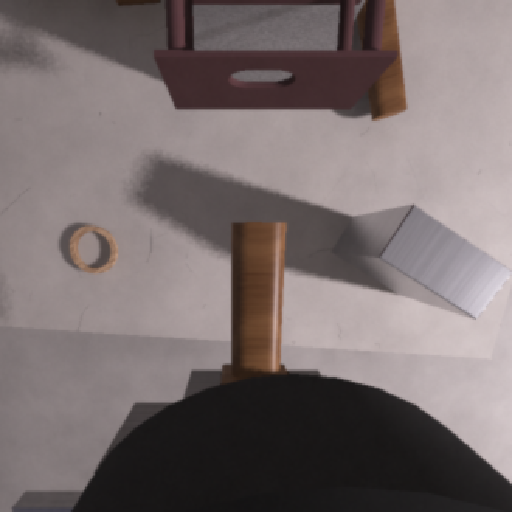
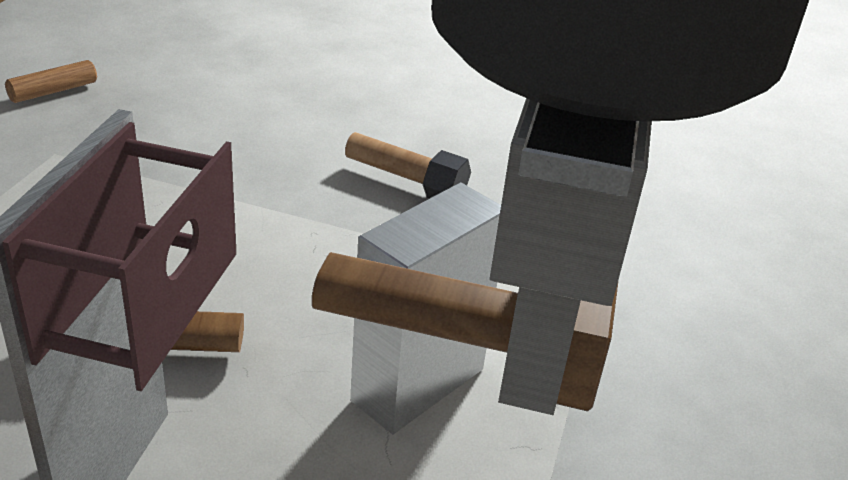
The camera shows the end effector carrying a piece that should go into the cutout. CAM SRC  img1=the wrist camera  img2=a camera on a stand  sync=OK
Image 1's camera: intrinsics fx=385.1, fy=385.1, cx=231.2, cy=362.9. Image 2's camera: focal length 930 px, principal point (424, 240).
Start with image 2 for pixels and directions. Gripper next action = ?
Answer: It's lined up and straight, so slide it straight in.
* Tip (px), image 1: (258, 223)
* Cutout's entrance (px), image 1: (261, 80)
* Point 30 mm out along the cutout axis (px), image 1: (259, 186)
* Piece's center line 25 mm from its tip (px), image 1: (257, 296)
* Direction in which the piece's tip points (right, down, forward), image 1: [0.00, -0.95, -0.30]
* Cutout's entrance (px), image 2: (183, 249)
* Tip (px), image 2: (322, 280)
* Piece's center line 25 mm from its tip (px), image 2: (409, 299)
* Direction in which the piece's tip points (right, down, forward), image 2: [-0.97, -0.21, 0.15]
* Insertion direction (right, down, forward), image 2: [-0.97, -0.20, 0.14]
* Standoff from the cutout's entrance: 4.1 cm
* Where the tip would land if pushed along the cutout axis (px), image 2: (183, 249)
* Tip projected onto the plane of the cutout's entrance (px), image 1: (261, 80)
